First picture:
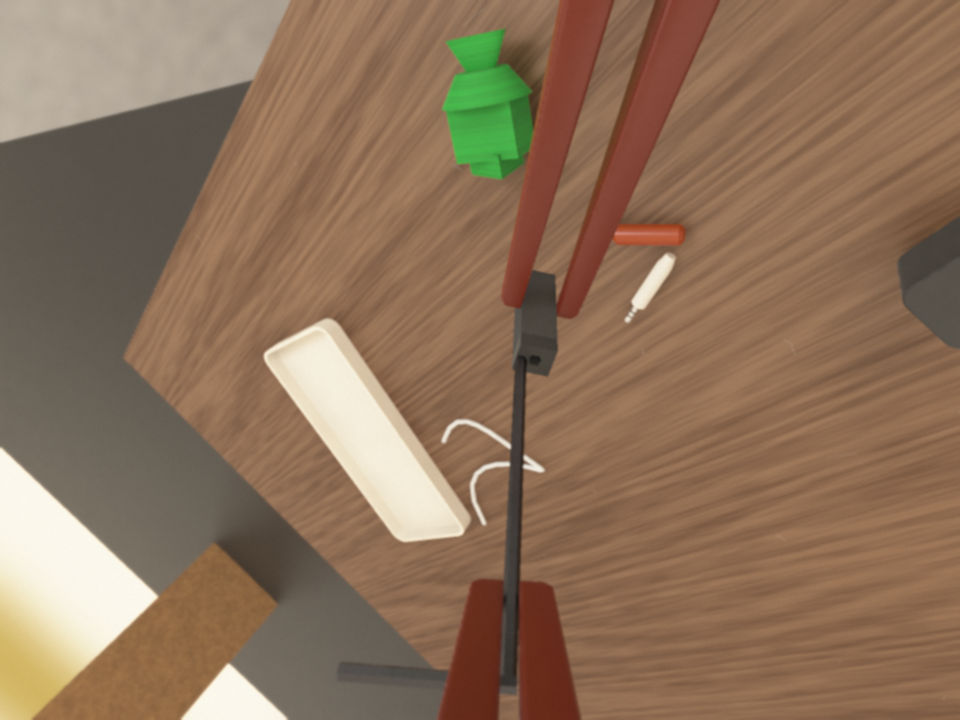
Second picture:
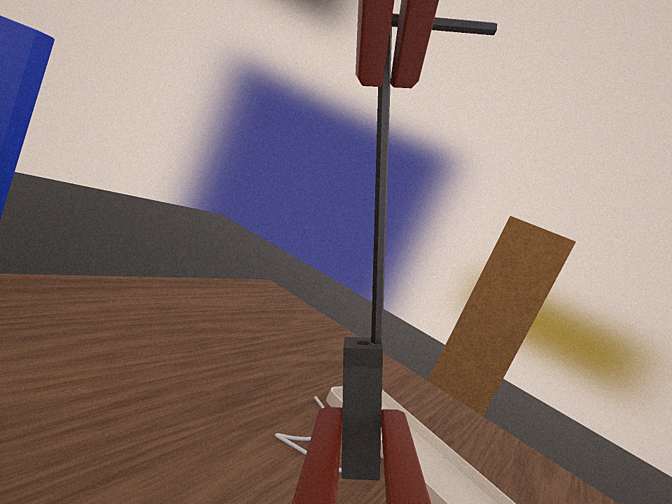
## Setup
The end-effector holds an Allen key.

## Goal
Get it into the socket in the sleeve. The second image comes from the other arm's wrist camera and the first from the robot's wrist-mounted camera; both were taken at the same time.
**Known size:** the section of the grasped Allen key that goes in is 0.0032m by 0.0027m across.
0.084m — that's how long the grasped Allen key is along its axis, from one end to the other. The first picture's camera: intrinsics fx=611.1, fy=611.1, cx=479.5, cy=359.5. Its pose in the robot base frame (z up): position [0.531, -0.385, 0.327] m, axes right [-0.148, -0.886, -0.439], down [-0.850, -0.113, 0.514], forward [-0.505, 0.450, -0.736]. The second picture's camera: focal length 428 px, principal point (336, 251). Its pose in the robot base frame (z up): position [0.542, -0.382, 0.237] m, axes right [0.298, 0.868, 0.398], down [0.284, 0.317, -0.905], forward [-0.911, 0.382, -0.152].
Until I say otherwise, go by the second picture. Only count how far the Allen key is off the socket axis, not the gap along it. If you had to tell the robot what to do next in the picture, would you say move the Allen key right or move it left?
I'd say move it left.

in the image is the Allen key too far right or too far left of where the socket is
too far right

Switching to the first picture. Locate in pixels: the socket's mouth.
(534, 360)

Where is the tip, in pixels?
(521, 358)

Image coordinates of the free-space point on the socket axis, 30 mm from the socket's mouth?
(533, 447)

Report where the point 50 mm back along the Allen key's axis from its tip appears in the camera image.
(514, 520)

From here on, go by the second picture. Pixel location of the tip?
(376, 342)

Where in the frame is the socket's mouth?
(363, 342)

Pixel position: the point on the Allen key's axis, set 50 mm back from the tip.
(382, 151)

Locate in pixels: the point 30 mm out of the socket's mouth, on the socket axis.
(365, 230)

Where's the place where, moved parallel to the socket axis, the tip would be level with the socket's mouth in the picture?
(376, 342)

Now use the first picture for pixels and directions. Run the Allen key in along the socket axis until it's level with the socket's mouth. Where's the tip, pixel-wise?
(521, 358)
